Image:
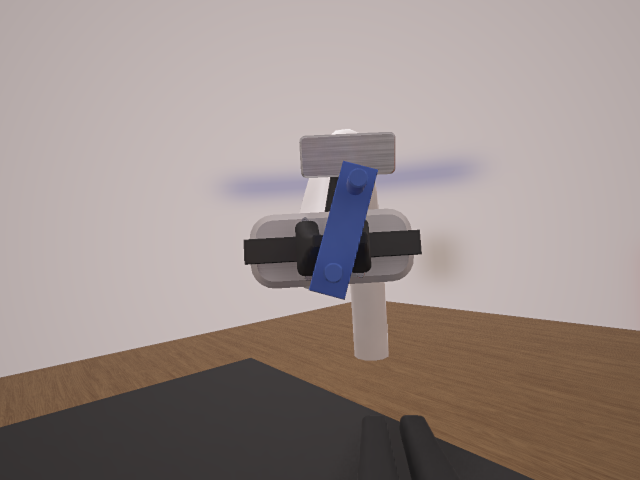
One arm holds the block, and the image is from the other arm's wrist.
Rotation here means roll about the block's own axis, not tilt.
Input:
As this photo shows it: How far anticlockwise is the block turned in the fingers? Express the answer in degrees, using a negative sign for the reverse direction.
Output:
-18
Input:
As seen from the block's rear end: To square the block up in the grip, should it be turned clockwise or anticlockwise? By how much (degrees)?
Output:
Clockwise, 18°
